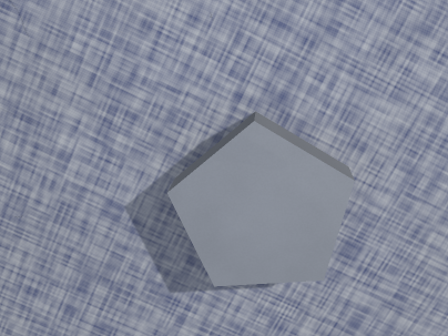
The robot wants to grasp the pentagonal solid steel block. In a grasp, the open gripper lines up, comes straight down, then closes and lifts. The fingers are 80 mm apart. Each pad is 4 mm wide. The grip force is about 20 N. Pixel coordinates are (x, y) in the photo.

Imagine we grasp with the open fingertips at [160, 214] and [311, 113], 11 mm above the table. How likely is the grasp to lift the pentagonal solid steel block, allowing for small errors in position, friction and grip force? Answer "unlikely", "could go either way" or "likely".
could go either way
